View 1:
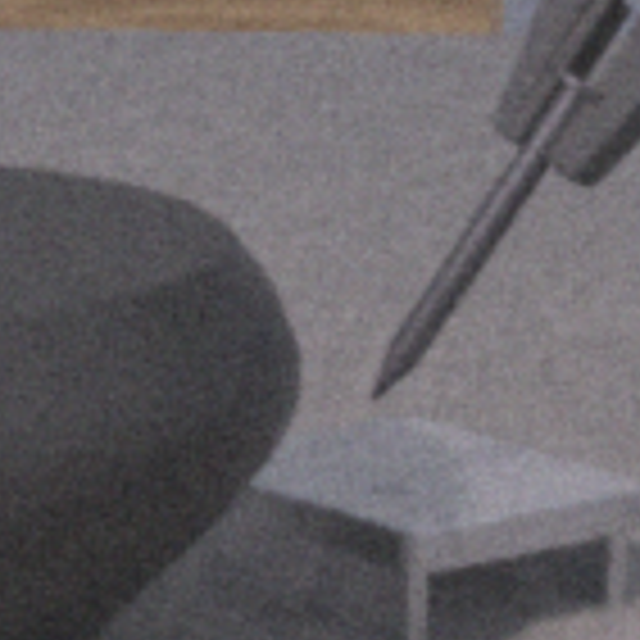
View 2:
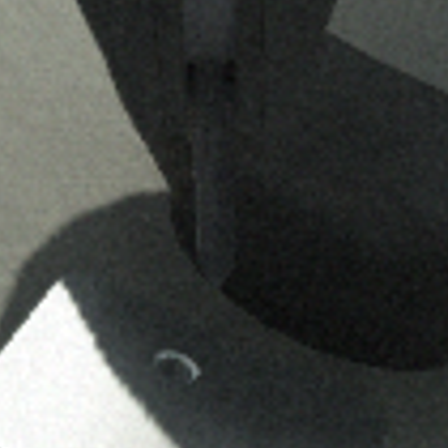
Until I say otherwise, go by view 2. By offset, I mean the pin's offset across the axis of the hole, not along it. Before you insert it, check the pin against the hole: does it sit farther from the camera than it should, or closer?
Farther
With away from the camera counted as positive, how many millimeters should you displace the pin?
-2 mm
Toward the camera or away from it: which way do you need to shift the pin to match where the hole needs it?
Toward
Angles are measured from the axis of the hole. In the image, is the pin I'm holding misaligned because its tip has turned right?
Yes
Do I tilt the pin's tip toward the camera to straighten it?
Yes.
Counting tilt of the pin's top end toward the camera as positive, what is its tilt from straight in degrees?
32°
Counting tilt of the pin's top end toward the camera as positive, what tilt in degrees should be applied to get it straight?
-32°
